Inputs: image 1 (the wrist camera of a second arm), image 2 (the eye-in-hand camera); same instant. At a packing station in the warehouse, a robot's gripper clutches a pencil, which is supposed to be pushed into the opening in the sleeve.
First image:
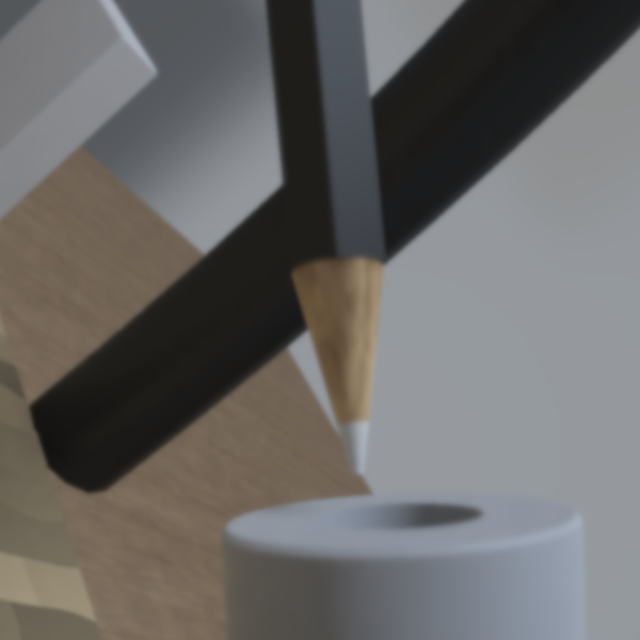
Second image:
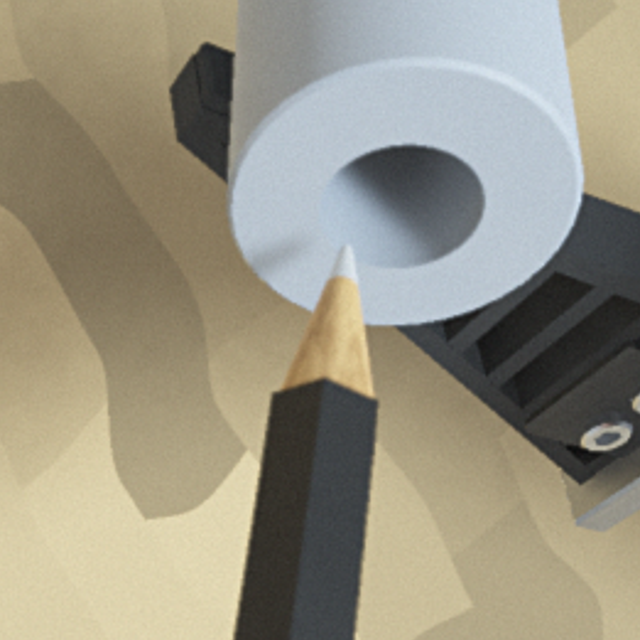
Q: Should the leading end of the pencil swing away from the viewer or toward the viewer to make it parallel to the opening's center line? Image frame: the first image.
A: Away
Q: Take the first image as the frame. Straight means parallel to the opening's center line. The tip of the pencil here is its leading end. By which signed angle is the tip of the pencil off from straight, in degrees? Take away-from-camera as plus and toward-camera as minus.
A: -5°
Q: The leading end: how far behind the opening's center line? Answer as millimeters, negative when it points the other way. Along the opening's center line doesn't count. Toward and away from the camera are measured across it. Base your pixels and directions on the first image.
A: 3
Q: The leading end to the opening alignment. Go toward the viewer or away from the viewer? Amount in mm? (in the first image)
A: Toward, 3 mm
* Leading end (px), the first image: (357, 474)
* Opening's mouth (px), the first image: (399, 515)
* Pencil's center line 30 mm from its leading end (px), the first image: (319, 67)
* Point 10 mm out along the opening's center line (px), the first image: (394, 371)
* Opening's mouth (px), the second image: (401, 209)
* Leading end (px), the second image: (346, 248)
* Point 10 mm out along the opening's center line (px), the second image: (405, 316)
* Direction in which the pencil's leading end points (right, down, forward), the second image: [0.17, -0.83, 0.53]
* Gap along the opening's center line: 3 mm
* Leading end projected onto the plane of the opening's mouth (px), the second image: (345, 221)
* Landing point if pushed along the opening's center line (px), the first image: (359, 511)
